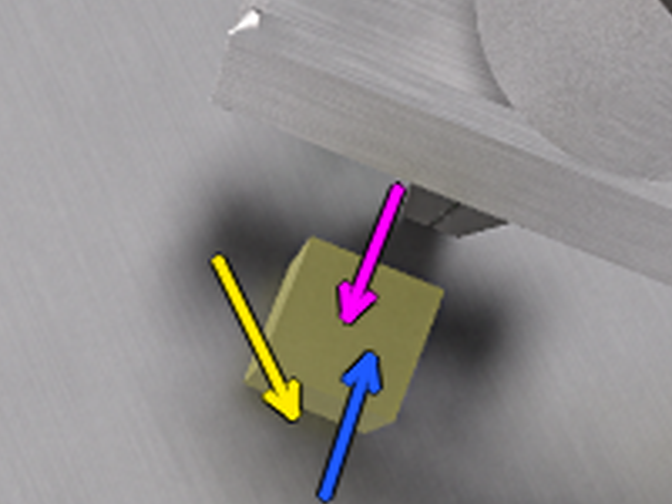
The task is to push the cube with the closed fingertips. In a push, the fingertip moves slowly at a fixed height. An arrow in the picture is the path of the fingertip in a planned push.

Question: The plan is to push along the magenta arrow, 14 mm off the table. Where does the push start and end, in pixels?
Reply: From (398, 189) to (347, 316)

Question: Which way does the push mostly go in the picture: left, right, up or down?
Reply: down

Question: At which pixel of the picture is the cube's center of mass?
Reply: (339, 338)

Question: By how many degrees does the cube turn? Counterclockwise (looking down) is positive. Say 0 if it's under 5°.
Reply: 0
